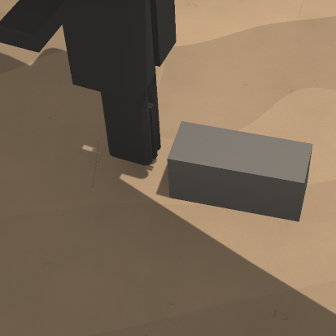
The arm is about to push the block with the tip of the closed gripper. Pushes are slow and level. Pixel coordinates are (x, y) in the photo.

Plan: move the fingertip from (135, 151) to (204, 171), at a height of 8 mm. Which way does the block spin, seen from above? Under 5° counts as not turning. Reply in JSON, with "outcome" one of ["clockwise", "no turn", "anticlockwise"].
{"outcome": "no turn"}
